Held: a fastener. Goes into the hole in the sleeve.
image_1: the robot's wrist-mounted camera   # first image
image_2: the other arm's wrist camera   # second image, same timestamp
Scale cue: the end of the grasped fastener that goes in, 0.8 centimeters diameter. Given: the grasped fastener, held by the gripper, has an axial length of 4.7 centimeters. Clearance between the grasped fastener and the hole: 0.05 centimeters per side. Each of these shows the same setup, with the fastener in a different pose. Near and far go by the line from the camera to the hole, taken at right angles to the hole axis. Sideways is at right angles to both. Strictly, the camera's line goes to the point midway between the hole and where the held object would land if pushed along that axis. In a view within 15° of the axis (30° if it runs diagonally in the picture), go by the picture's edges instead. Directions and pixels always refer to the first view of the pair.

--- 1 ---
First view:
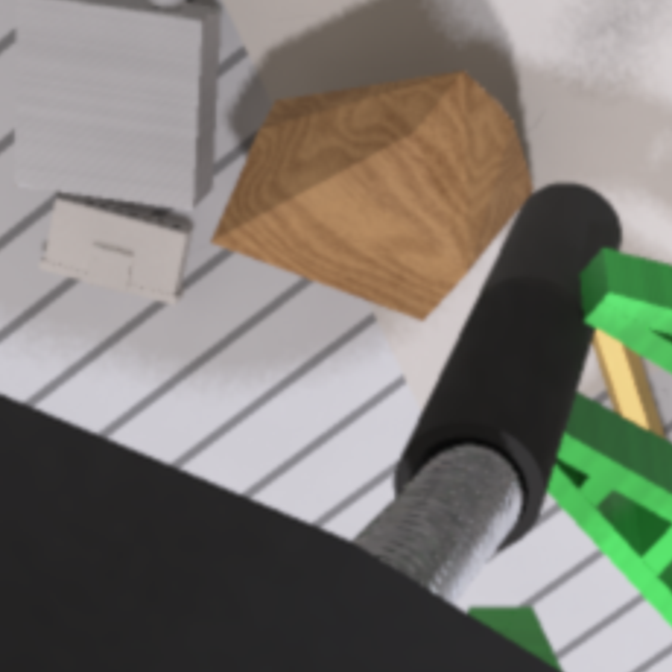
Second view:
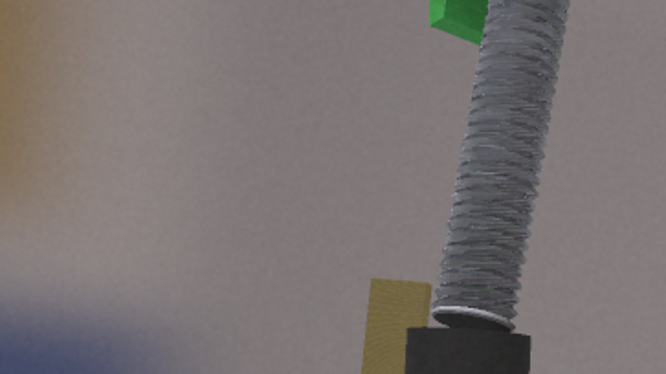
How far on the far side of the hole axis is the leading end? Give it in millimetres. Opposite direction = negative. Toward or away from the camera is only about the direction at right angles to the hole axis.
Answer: 0
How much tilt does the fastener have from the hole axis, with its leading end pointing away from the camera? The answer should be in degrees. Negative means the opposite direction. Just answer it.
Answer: 8
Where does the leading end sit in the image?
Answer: [472, 493]

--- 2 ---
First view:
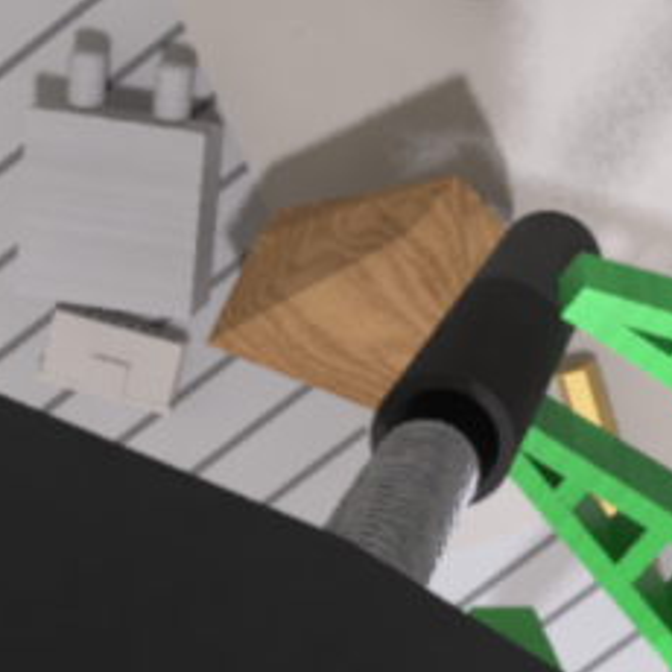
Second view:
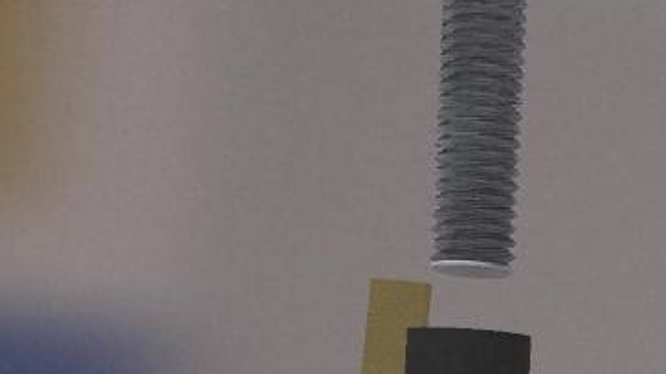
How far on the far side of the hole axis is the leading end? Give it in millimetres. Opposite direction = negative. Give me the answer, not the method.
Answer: 0
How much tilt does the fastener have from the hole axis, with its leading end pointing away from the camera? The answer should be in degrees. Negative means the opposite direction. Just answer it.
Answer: 0
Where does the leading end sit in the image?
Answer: [427, 467]

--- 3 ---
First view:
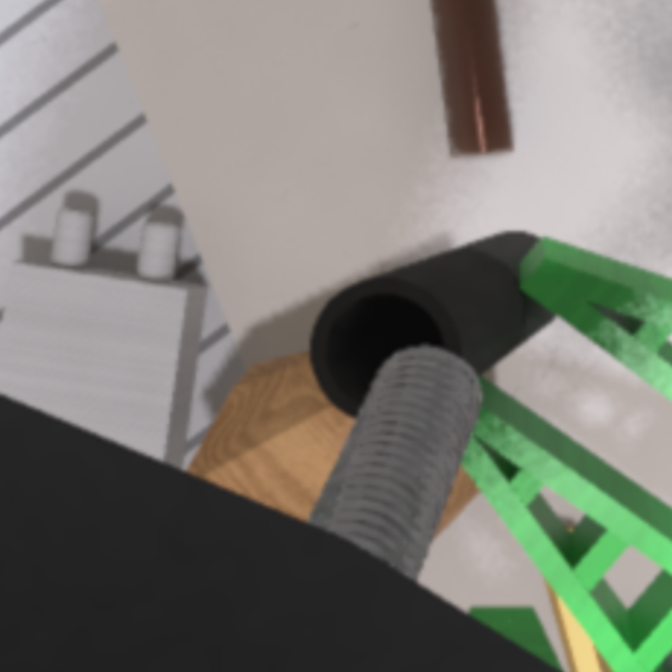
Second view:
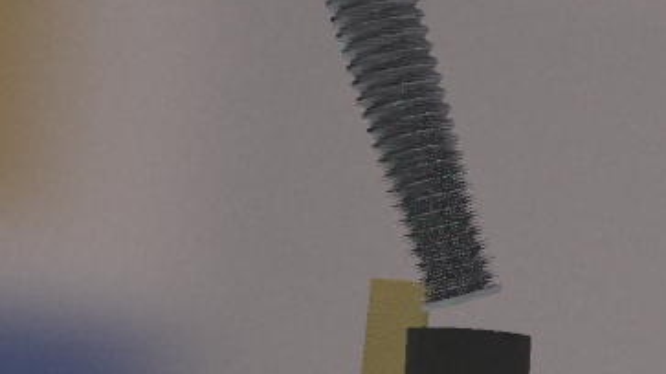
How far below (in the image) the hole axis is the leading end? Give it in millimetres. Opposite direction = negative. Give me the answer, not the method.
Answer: 3
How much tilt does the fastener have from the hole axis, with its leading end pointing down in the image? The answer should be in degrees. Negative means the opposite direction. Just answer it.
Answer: -21
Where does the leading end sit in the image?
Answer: [430, 390]

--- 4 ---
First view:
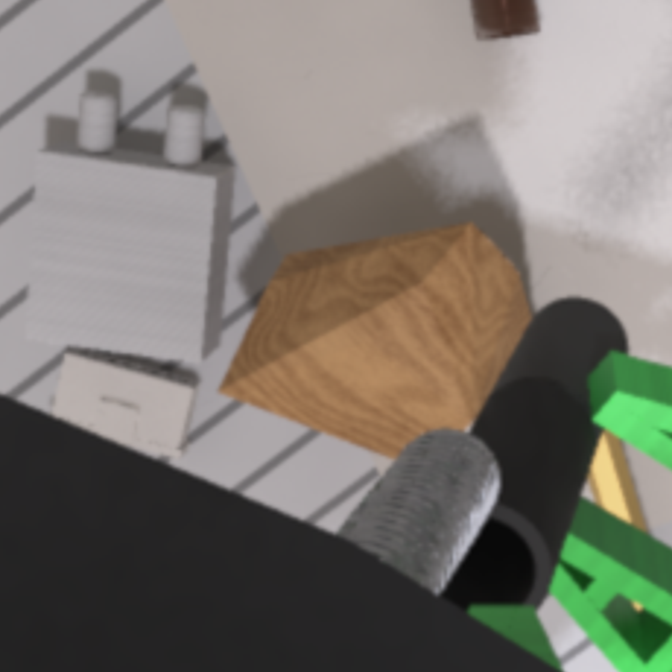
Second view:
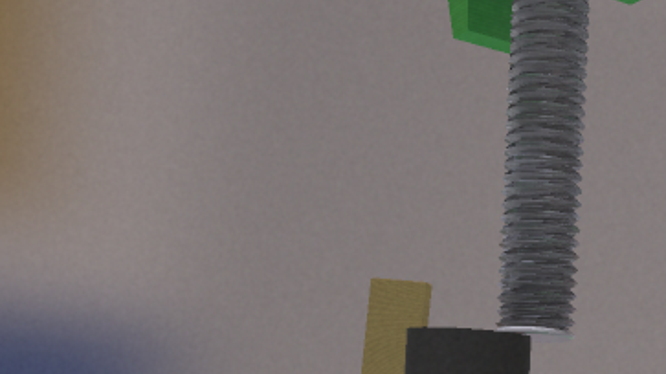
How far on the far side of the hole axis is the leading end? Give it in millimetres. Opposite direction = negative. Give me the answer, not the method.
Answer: -6
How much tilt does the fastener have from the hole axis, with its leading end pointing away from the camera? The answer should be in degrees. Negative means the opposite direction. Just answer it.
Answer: 0
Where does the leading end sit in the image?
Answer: [449, 475]
